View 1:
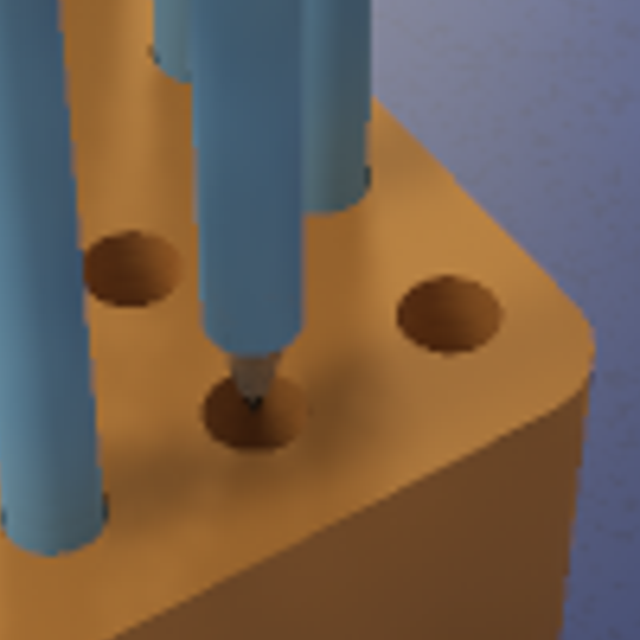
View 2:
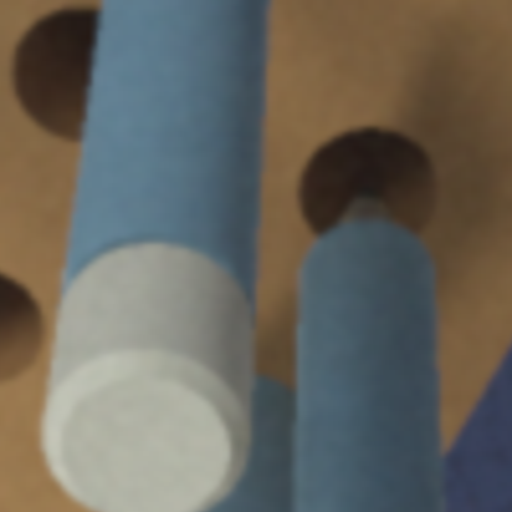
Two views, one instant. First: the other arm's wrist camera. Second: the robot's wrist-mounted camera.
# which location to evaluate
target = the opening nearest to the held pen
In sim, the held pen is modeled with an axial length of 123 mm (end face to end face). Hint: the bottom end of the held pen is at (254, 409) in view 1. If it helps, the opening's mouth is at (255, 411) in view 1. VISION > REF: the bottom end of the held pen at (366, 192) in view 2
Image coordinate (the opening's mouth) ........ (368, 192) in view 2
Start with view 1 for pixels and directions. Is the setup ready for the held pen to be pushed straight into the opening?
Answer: Yes. It's lined up and straight, so push it straight in.
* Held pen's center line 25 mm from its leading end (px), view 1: (251, 238)
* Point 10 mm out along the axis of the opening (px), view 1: (253, 346)
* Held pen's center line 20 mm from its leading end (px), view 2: (367, 321)
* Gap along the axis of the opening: 0.2 mm
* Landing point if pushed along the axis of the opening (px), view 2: (366, 192)
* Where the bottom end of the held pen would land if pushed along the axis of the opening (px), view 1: (254, 410)

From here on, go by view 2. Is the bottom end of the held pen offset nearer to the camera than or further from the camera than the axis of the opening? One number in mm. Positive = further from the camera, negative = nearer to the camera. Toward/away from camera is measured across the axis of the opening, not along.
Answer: -0.1
